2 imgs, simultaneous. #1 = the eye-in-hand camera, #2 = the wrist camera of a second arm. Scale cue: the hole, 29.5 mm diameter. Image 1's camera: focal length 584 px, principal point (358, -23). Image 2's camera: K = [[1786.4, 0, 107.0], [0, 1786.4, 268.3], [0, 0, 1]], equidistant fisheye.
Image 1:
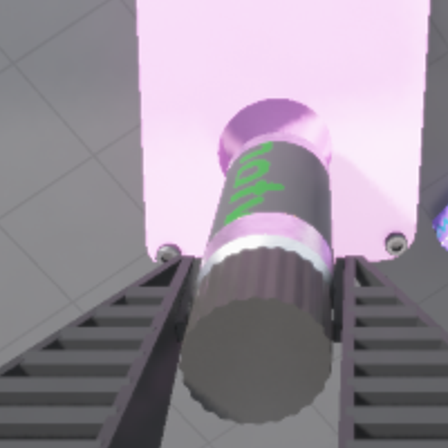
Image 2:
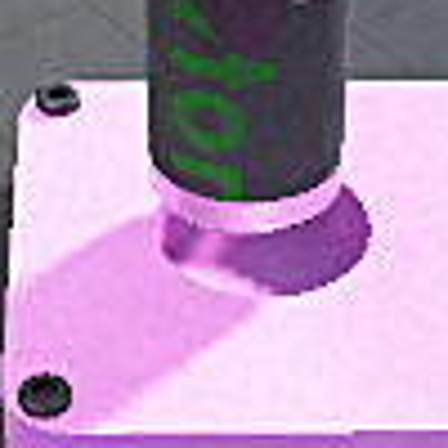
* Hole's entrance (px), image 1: (275, 151)
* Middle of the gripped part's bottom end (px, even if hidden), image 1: (279, 175)
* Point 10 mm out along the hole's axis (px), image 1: (275, 171)
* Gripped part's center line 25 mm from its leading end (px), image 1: (271, 240)
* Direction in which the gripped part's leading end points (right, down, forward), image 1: [-0.07, -0.21, 0.98]
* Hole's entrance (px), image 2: (262, 223)
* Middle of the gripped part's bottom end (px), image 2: (244, 186)
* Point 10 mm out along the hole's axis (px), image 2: (265, 165)
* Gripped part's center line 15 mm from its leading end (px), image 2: (246, 89)
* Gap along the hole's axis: 7 mm
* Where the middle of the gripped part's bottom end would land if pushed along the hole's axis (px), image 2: (243, 228)
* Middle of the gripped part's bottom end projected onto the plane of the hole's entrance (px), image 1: (279, 160)
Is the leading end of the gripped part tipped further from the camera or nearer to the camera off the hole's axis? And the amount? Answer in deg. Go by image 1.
0.9° nearer
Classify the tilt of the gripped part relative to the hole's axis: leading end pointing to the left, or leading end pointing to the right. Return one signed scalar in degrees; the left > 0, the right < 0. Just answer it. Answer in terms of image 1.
-3.5
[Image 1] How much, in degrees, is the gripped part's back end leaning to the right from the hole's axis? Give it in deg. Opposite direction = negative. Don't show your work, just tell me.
-3.5
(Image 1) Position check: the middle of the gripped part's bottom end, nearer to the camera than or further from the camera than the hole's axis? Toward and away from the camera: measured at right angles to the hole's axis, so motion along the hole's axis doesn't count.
Further
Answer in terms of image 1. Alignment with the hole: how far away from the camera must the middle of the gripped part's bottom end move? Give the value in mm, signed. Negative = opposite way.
-3
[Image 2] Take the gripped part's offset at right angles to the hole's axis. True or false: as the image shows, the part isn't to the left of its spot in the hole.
False
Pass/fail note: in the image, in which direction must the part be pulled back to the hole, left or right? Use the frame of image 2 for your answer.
Right
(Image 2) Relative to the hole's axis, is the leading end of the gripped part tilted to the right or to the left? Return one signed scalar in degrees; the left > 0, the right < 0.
-1.1
